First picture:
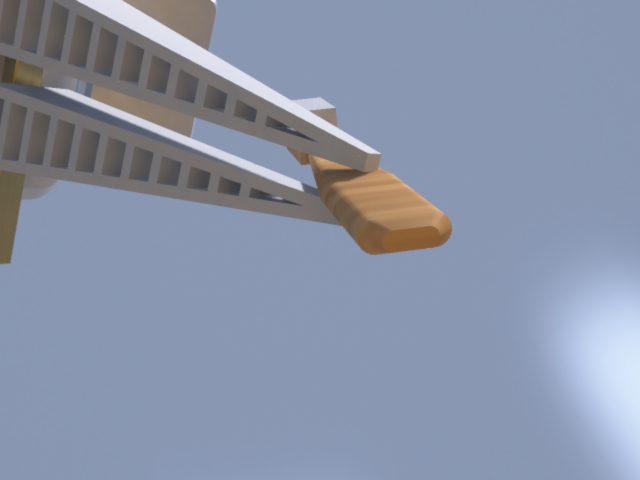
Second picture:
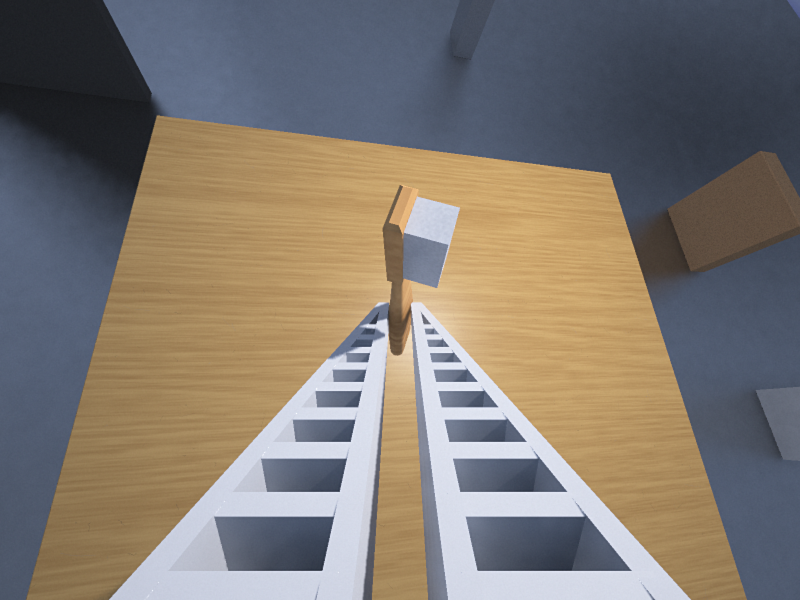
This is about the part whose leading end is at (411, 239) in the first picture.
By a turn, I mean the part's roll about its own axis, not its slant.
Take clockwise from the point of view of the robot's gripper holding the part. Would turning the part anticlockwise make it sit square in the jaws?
yes
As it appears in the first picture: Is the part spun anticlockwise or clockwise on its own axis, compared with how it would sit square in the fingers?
anticlockwise
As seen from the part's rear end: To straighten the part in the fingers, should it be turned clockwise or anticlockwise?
anticlockwise
